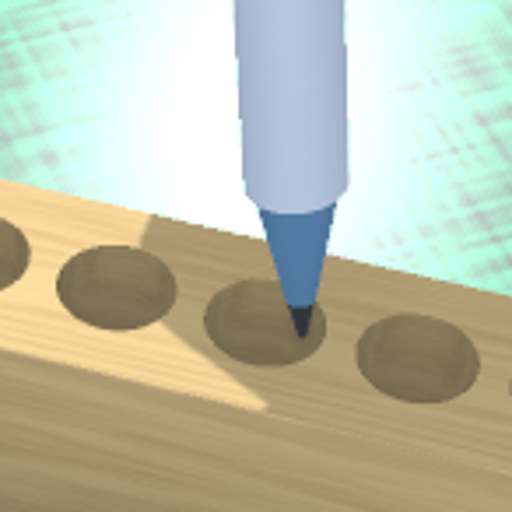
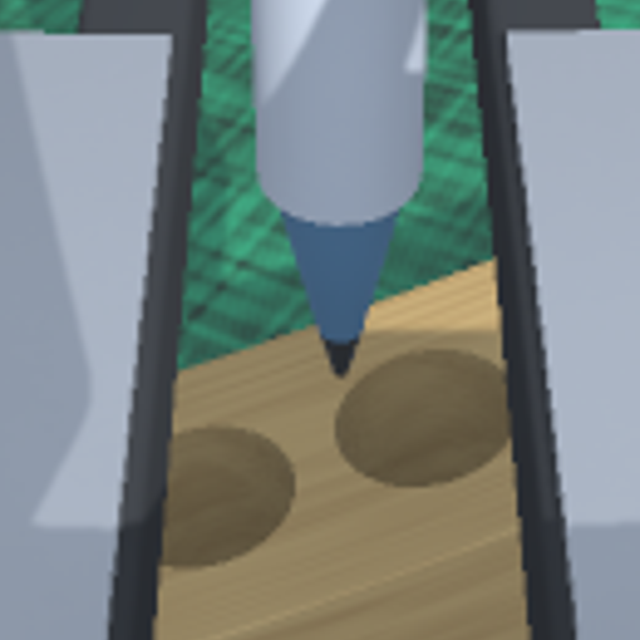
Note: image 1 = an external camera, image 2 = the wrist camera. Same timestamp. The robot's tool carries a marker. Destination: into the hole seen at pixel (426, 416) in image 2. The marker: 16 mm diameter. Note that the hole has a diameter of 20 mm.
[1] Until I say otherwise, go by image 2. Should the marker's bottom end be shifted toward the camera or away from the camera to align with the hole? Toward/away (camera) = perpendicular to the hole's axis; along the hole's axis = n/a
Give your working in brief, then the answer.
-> Image 2: leading end at (340, 372), hole at (426, 416)
Image 1: leading end at (302, 334), hole at (265, 322)
Let g be the gap along the axis, d the offset away from image 2's camera, and s the offset to the right in image 2
s ≈ -7.5 mm
In image 2 it looks 6.9 mm out along the axis: 0.67 g + 0.74 d + 0.02 s = 6.9
In image 1 it looks -1.1 mm out along the axis: 0.71 g - 0.69 d + 0.17 s = -1.1
Solving: g = 5.1 mm, d = 4.9 mm
So: Toward
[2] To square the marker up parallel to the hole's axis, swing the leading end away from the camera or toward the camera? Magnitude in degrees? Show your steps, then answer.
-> If it were straight, the marker would be seen about 44° from end-on
It's seen about 42° from end-on
Its rear end leans 44 - 42 = 2° toward the camera, so its leading end points away from the camera
So: 2° toward
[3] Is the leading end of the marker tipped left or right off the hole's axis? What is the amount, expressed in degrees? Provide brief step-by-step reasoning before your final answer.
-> Leading end at (340, 372)
30 mm back along its center line: (339, 169)
If it were straight, that would be at (281, 170)
The difference has a component of 56.5 px right
At about 10.3 px/mm, that's 56.5 / 10.3 = 5.5 mm
Its rear end leans asin(5.5 / 30) = 11° that way, so its leading end points left
So: 11° left
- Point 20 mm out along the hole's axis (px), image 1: (280, 232)
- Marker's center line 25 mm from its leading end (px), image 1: (297, 208)
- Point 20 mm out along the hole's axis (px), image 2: (393, 290)
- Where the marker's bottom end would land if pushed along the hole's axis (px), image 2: (349, 402)
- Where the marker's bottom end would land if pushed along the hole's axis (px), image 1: (298, 356)
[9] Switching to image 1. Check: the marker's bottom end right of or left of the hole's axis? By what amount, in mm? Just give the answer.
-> 6.2 mm right
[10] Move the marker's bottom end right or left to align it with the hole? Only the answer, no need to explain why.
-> Left
